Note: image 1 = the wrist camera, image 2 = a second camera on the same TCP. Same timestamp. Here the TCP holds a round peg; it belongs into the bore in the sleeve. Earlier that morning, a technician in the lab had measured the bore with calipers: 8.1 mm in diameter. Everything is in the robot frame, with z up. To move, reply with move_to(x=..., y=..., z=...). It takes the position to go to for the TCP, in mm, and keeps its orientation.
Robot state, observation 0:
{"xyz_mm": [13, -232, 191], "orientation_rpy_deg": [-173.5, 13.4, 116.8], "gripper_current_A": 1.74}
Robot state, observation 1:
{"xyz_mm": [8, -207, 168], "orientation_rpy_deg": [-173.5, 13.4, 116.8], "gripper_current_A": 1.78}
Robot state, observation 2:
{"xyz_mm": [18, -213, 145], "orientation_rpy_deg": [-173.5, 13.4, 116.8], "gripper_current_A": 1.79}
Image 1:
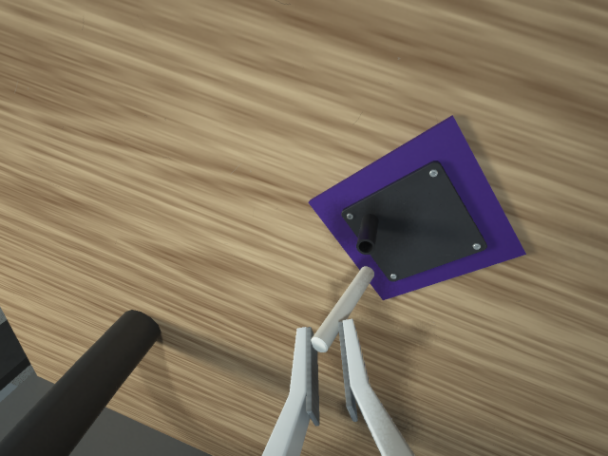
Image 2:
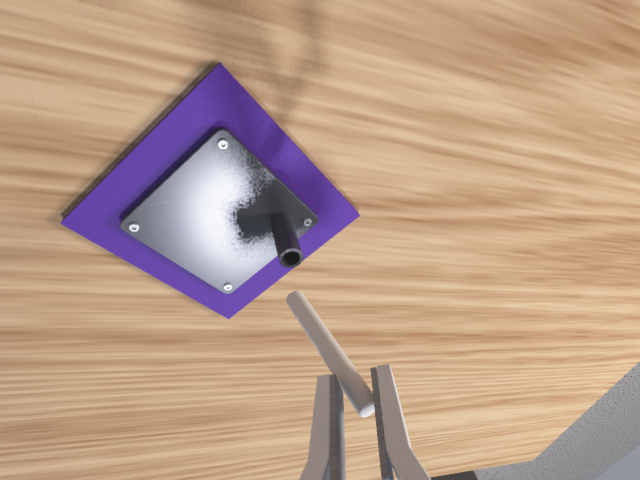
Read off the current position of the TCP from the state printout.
[18, -213, 145]
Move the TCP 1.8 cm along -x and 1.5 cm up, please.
move_to(x=0, y=-213, z=160)
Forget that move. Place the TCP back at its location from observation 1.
move_to(x=8, y=-207, z=168)
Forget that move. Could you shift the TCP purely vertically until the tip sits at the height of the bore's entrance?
move_to(x=18, y=-213, z=122)
